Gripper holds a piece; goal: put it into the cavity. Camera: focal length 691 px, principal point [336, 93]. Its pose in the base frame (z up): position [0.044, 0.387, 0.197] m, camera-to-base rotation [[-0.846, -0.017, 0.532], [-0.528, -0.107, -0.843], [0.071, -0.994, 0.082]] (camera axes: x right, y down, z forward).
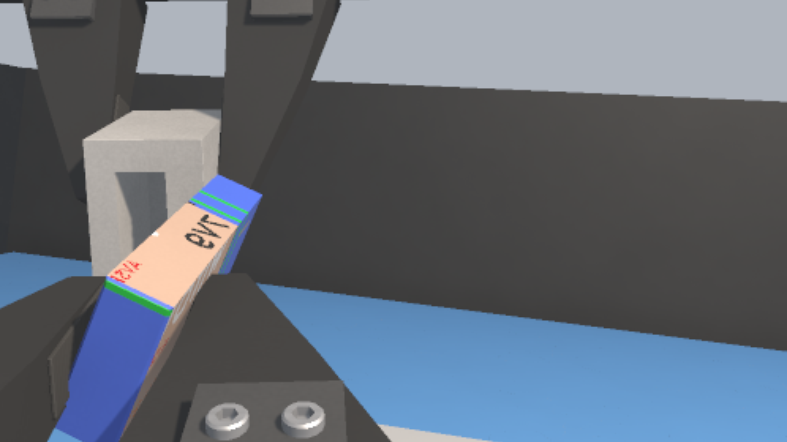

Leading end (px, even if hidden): [218, 236]
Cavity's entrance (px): [143, 230]
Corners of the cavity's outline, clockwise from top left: [114, 172], [165, 171], [171, 286], [122, 286]
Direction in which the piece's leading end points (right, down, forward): [0.14, -0.16, 0.98]
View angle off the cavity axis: 26°
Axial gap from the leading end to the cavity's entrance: 6.4 mm
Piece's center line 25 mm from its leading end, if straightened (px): [194, 282]
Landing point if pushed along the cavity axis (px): [224, 227]

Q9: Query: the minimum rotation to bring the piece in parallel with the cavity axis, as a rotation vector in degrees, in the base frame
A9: [0, 2, 6]

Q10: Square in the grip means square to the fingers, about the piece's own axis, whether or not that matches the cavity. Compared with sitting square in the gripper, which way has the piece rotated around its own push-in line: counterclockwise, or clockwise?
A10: It has rotated clockwise, by 24 degrees.

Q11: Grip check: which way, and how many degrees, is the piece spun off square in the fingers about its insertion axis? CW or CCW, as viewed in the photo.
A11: CW 24°

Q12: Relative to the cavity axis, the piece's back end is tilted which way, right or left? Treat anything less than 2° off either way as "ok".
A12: Left

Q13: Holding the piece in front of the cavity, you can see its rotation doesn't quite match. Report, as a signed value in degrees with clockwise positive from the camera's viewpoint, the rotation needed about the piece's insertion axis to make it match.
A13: -24 degrees

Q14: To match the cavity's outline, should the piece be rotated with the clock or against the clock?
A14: against

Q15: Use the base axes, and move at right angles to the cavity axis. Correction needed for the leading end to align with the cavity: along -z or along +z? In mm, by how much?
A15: -z, 2.2 mm

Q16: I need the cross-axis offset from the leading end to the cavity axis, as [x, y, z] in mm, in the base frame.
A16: [17.1, 9.8, -2.2]

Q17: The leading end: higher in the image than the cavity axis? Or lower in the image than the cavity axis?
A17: Higher

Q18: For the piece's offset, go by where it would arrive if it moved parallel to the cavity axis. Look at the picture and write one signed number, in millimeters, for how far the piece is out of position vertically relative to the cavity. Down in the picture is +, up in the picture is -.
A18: -1.0 mm
